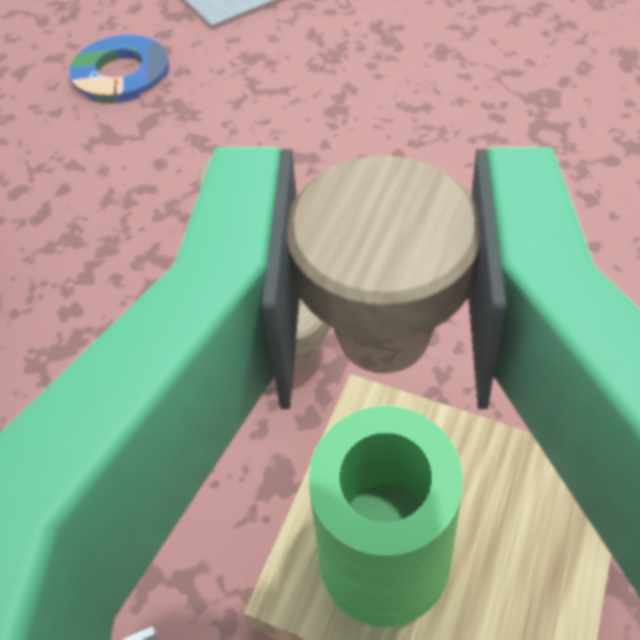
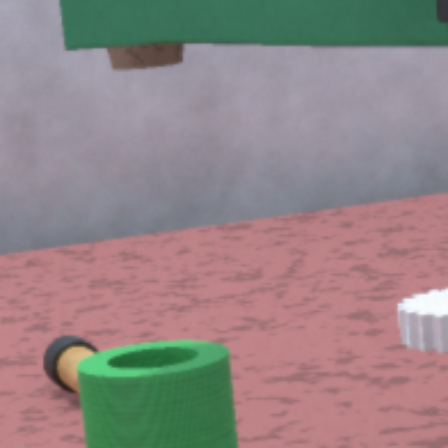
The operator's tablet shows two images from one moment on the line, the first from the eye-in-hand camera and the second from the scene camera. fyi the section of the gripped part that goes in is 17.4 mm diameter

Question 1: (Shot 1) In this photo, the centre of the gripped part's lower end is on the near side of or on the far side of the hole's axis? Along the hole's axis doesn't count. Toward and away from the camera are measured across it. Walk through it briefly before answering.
Shot 1: lower end at [384, 332], hole at [385, 475]
Shot 2: lower end at [147, 65], hole at [152, 358]
Let g be the gap along the axis, d the offset away from shot 1's camera, and s the offset to the right in shot 1
s ≈ -0.3 mm
In shot 1 it looks 19.4 mm out along the axis: 0.42 g + 0.91 d = 19.4
In shot 2 it looks 55.0 mm out along the axis: 0.98 g + 0.05 d + 0.21 s = 55.0
Solving: g = 56.4 mm, d = -4.7 mm
Answer: Near side

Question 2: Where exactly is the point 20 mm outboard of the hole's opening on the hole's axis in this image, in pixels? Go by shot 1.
[385, 425]

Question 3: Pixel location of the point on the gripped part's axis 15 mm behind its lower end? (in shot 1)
[384, 268]

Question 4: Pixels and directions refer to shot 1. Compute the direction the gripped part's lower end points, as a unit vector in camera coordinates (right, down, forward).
[0.00, 0.71, 0.70]

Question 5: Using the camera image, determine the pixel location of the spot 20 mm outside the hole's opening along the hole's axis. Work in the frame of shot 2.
[142, 257]

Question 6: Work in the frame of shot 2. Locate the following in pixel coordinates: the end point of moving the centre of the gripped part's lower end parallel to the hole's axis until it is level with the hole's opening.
[177, 357]

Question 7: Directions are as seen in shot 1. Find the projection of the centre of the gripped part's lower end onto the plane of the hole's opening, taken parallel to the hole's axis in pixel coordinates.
[384, 501]
